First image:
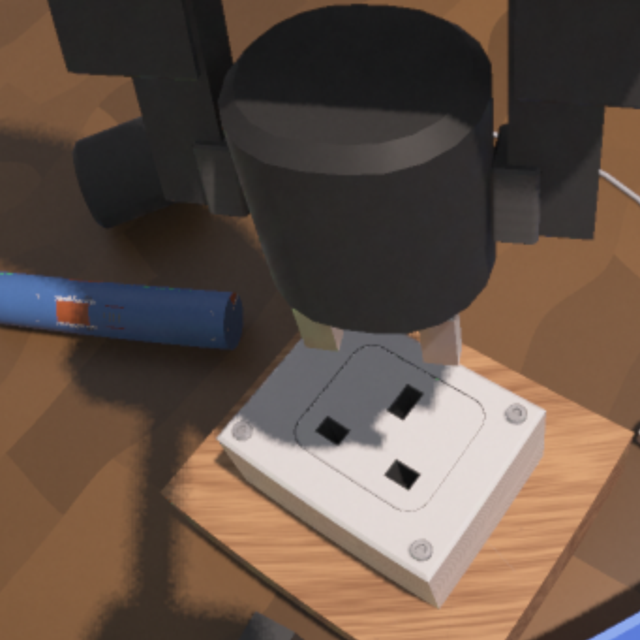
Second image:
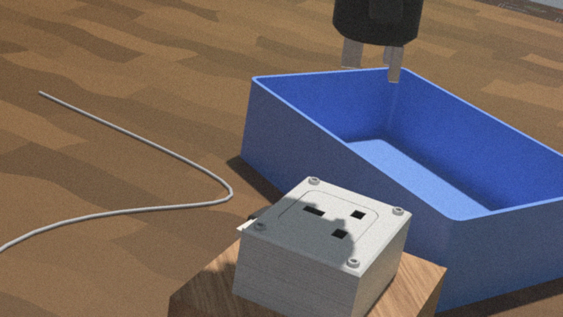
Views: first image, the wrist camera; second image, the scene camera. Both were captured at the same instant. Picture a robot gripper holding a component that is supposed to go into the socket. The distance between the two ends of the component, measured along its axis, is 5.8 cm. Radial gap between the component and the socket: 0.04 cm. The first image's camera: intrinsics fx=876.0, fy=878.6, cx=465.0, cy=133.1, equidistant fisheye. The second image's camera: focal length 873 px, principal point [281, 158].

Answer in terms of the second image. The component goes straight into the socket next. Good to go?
No. Swing the component's back end 3° right, pivoting on its leading end. Twist it 25° clockwise, as seen from its back end. Shift the component 2.9 mm left and 10.9 mm towards the camera. Then guide it straight in.
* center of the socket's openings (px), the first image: [388, 424]
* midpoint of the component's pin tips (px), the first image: [393, 306]
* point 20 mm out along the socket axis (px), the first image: [377, 389]
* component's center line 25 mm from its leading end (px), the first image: [377, 221]
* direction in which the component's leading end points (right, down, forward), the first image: [0.04, 0.71, 0.70]
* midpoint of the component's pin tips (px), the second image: [367, 69]
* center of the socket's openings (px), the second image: [329, 216]
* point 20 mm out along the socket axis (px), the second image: [337, 176]
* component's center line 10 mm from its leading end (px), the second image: [371, 46]
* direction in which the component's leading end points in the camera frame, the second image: [-0.12, 0.90, 0.41]
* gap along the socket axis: 66.5 mm
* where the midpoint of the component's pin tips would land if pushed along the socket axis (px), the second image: [338, 207]
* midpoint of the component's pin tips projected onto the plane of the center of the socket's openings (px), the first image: [426, 444]
